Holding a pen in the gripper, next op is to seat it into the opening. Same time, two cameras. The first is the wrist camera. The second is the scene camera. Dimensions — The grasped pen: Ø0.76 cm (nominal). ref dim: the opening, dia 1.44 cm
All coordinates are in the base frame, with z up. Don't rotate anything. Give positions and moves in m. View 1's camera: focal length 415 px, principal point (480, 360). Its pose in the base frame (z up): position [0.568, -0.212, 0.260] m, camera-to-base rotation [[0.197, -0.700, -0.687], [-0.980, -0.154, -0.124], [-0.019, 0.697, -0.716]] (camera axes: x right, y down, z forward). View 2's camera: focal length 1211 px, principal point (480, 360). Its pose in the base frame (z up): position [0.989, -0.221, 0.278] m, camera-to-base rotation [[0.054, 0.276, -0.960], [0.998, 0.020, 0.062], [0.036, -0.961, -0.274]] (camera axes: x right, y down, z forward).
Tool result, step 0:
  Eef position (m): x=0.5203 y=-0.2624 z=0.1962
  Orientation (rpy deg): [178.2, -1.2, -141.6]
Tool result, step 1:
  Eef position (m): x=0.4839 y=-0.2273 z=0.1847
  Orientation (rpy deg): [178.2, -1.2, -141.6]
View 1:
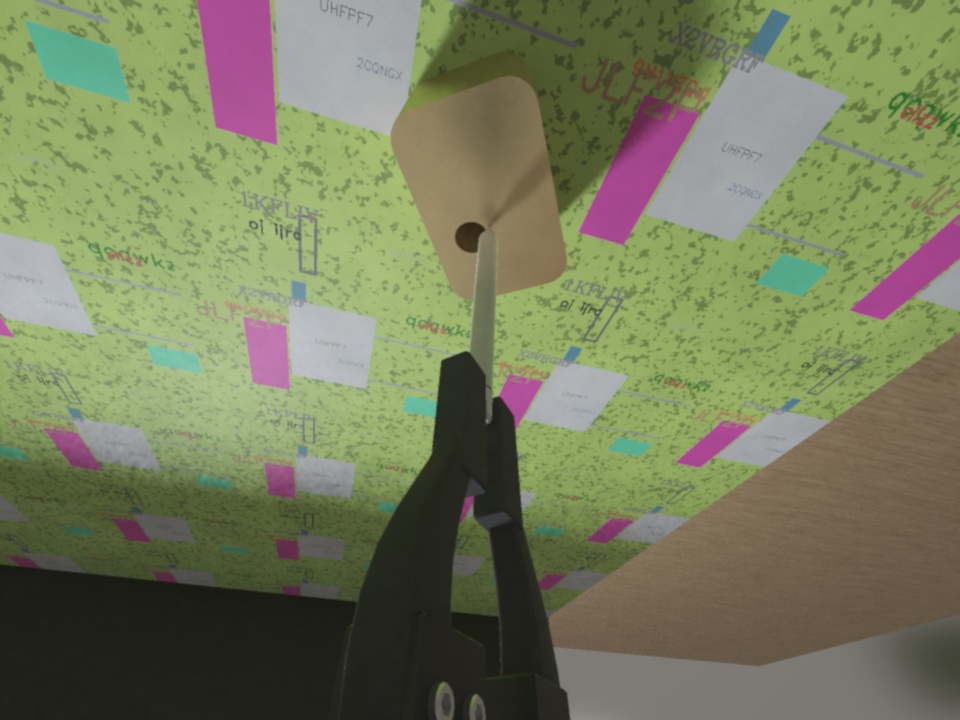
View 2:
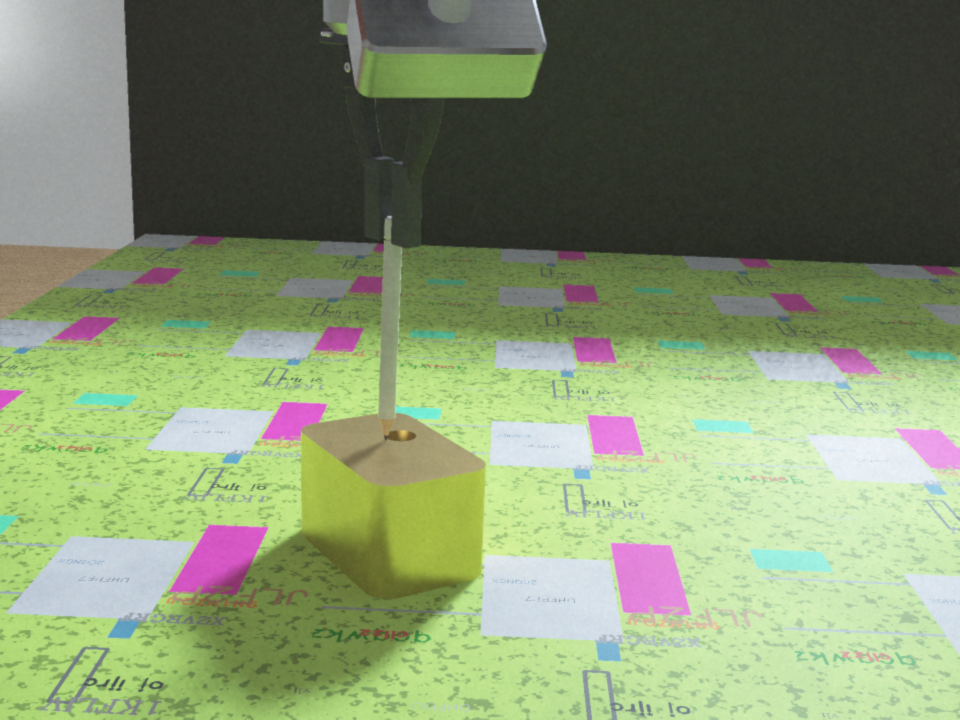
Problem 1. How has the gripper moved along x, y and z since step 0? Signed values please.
x=-0.0364 y=0.0351 z=-0.0115
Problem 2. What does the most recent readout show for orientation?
[178.2, -1.2, -141.6]
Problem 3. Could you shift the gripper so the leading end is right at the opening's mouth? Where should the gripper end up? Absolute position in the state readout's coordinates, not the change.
x=0.4770 y=-0.2210 z=0.1845
